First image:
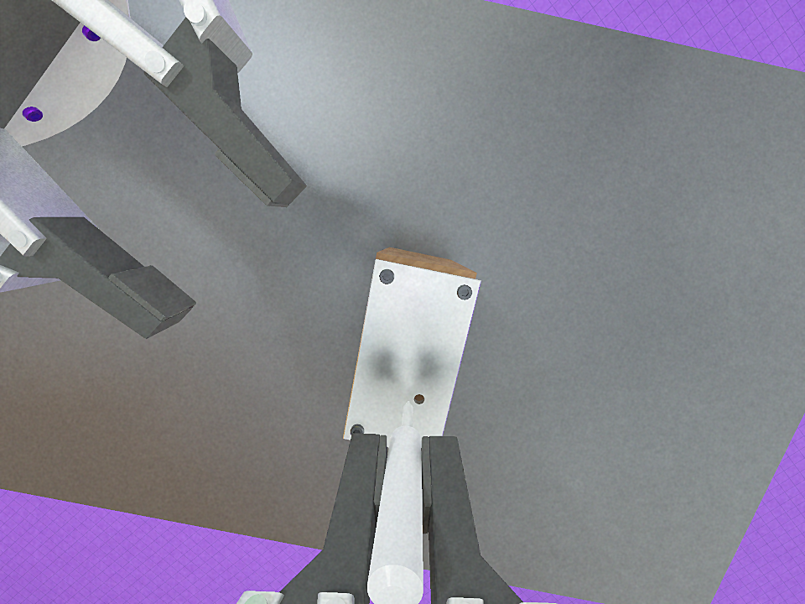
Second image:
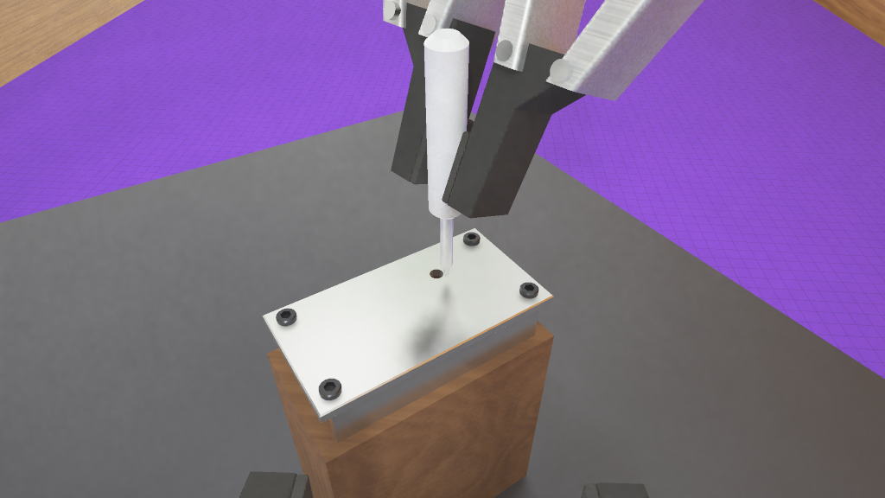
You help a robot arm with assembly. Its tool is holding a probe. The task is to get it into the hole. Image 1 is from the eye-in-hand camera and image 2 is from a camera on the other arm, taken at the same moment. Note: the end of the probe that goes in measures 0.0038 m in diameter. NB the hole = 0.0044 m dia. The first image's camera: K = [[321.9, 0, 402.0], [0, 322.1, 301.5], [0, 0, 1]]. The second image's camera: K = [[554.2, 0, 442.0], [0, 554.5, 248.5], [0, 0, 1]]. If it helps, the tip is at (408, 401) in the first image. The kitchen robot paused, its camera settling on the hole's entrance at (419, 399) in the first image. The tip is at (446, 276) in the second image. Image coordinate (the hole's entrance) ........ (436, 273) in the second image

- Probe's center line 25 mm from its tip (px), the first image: (406, 435)
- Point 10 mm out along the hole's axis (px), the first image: (420, 412)
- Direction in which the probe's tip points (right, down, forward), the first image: [0.05, -0.15, 0.99]
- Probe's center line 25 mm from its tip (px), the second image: (446, 214)
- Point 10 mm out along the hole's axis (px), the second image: (436, 249)
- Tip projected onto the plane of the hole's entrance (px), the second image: (446, 280)
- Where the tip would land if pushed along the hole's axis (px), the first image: (408, 399)

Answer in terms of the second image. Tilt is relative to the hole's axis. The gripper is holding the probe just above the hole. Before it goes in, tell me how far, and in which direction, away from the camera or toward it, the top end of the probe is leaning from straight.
3 degrees, toward the camera
